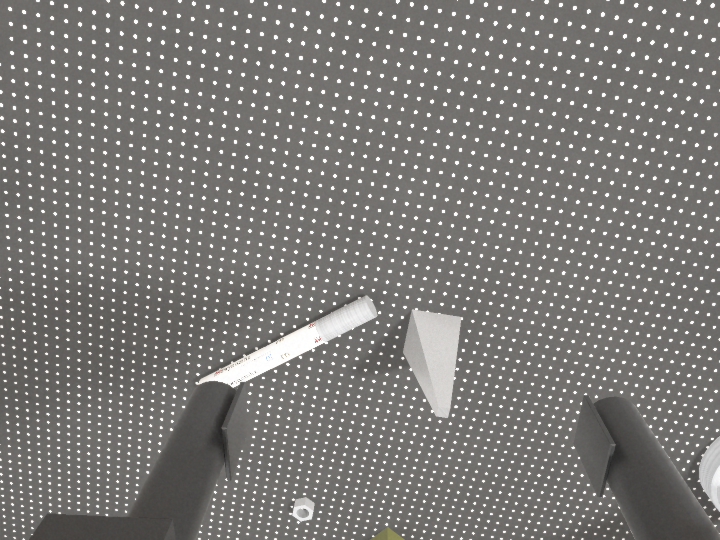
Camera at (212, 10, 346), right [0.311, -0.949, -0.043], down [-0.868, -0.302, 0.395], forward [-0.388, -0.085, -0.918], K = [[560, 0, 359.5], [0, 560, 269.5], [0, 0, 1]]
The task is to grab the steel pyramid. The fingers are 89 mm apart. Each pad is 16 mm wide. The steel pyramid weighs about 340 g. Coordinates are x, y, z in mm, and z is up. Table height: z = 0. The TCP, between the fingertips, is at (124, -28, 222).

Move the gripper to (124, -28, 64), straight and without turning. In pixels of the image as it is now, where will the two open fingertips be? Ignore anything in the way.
(315, 221) and (483, 226)

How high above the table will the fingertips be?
64 mm

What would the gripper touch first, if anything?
Nothing

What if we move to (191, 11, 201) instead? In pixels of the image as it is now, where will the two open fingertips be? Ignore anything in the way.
(178, 108) and (532, 116)

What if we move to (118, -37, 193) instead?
(290, 374) and (567, 385)
